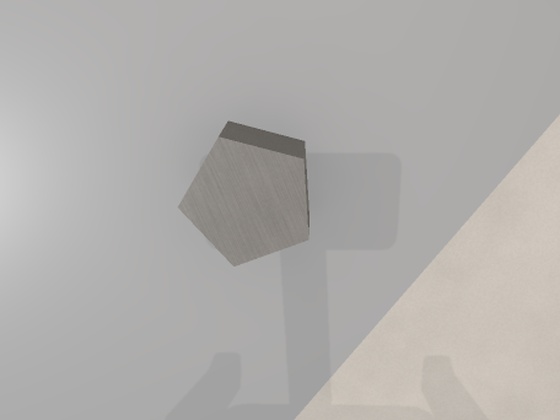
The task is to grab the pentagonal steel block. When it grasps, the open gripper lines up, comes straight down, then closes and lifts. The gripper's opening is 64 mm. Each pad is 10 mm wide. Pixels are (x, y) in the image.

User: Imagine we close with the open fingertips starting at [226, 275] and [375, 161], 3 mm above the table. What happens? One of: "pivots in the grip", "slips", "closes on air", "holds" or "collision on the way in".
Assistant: slips
